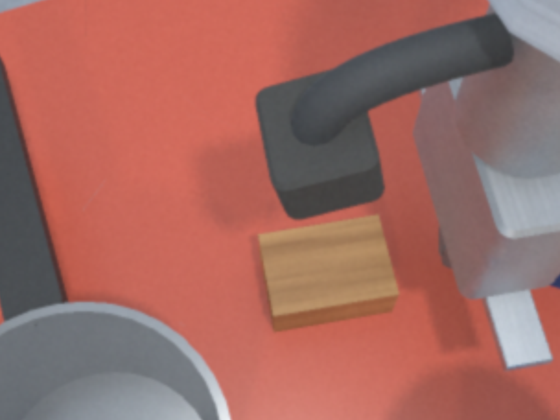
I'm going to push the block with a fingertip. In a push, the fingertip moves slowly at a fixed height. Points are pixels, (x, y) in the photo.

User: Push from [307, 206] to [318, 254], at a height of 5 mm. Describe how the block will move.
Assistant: It slides along with almost no turn.
